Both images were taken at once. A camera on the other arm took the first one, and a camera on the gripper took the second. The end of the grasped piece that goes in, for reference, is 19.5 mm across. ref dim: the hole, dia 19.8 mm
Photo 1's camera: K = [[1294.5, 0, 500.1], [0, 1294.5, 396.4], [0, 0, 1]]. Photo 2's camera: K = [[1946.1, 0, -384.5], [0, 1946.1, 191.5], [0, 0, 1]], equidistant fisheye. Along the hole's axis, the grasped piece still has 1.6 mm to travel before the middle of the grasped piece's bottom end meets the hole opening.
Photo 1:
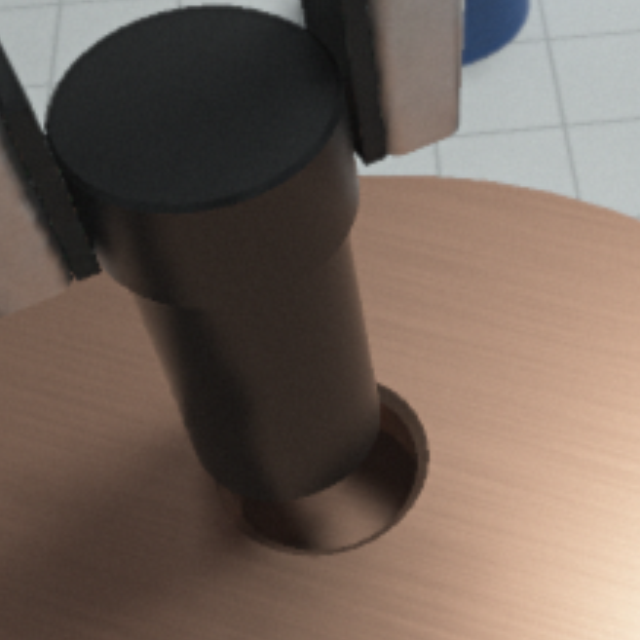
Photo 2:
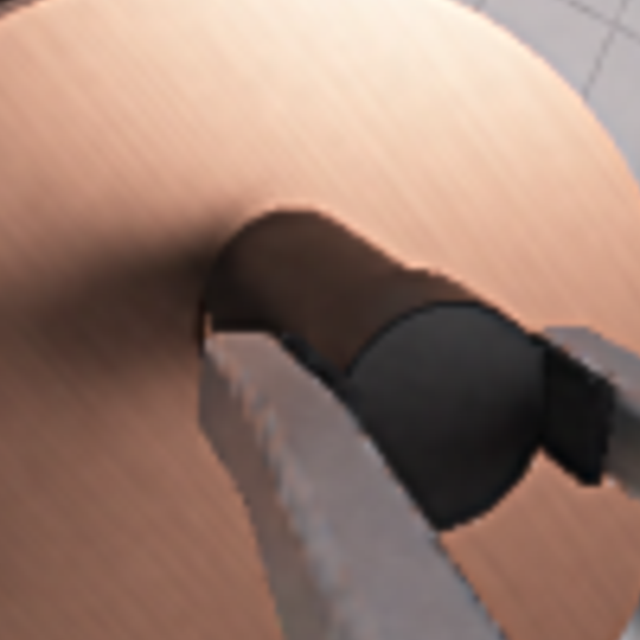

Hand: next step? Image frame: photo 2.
Shift the grasped piece 1.7 mm right and 4.2 mm down in the image. Then push it straight in.
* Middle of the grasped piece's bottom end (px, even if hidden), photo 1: x=289, y=429
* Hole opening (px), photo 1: x=322, y=460
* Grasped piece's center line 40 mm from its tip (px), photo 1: x=209, y=153
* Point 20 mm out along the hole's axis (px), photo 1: x=292, y=345
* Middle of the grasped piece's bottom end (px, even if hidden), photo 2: x=282, y=287
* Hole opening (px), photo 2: x=288, y=319
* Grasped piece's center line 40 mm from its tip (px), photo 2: x=418, y=401
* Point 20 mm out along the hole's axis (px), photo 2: x=350, y=373
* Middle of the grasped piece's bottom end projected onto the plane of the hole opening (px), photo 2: x=278, y=284
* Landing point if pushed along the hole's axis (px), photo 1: x=291, y=437

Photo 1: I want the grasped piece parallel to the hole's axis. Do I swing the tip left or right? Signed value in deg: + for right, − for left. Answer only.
0.0
